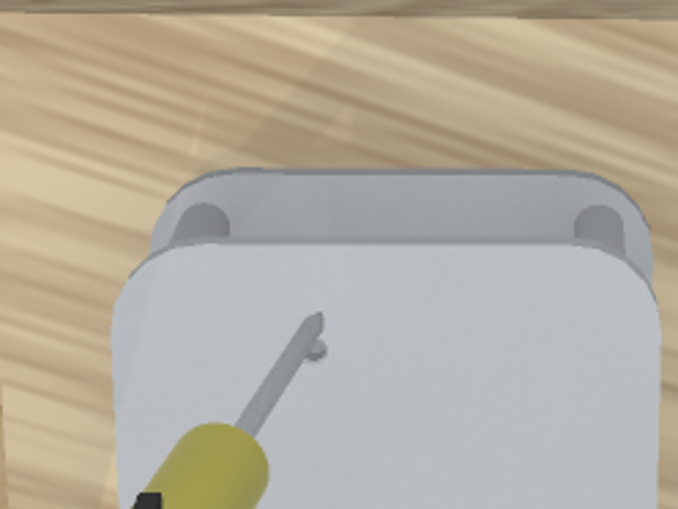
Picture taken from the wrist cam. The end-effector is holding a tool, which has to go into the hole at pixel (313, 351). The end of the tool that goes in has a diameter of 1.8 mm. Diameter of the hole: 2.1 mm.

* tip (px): [321, 312]
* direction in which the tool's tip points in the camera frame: [0.07, -0.28, 0.96]
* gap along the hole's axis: 7.8 mm
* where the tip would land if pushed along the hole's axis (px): [330, 279]
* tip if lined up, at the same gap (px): [303, 386]
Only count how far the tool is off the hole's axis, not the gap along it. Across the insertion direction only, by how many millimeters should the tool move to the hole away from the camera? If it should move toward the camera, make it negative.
+7.2 mm
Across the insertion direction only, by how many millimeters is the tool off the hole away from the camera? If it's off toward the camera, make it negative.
-7.2 mm
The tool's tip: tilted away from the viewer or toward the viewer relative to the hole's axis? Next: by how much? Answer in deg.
3° toward
